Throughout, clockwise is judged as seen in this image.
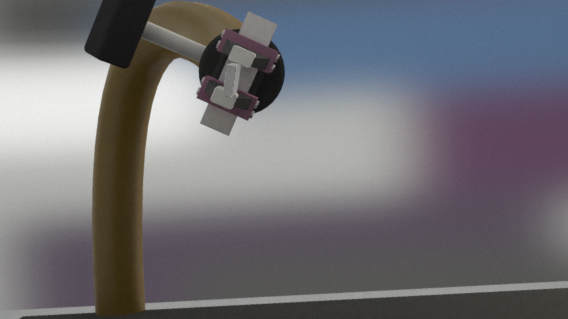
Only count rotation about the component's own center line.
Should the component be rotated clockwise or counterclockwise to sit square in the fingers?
clockwise
